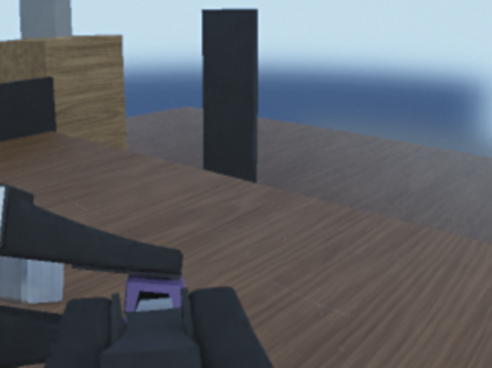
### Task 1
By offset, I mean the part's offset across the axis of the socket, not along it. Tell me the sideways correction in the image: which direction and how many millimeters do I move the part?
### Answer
Left, 1.2 mm

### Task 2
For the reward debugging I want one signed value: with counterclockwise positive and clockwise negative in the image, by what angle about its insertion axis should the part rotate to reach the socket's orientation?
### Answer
-10°

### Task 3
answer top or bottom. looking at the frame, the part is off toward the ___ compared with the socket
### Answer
top
